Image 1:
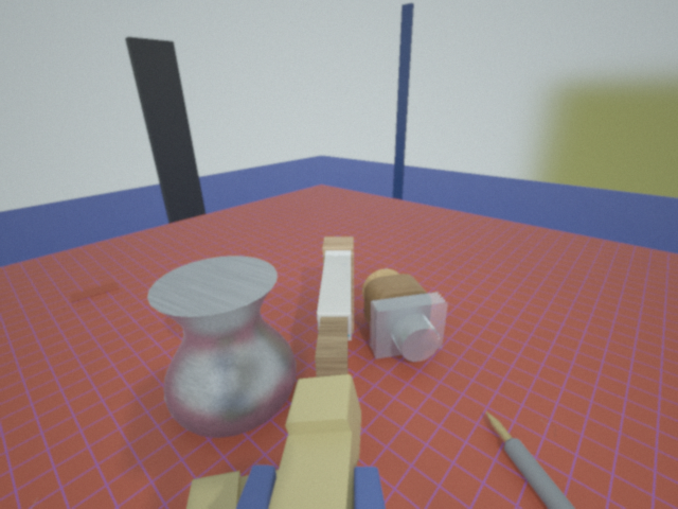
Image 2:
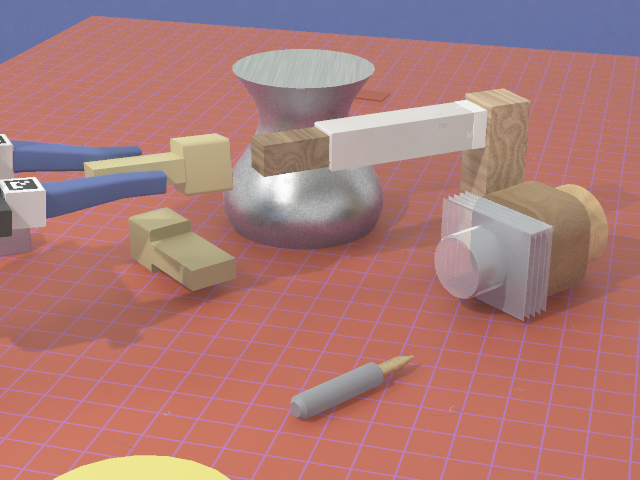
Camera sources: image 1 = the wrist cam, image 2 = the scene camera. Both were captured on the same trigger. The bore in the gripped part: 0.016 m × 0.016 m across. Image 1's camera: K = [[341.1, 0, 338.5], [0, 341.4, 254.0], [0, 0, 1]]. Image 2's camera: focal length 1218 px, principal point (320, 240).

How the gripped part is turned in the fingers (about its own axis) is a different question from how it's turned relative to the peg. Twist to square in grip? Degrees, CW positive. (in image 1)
+12°

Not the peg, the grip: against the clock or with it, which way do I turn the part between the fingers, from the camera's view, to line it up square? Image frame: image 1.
with

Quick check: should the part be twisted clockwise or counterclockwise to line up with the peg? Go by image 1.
clockwise

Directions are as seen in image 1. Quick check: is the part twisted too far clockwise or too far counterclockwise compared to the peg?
counterclockwise

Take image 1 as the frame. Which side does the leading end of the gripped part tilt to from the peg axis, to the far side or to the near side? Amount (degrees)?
0°
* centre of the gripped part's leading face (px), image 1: (330, 397)
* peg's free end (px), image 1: (331, 370)
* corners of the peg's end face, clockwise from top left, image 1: (315, 357), (347, 357), (347, 382), (316, 381)
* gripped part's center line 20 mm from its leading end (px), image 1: (323, 437)
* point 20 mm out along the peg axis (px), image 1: (329, 402)
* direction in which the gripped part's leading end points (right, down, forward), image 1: [0.10, -0.42, 0.90]
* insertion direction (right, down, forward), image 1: [0.02, -0.41, 0.91]
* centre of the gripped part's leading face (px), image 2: (224, 161)
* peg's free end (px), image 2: (257, 156)
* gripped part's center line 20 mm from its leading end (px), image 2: (183, 166)
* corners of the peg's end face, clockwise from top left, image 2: (250, 136), (263, 145), (264, 177), (251, 166)
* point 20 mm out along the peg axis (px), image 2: (218, 162)
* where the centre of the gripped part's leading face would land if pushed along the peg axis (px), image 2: (257, 156)
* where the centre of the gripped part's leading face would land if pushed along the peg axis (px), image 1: (331, 369)

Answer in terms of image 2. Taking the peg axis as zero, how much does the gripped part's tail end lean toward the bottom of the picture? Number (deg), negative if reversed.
-1
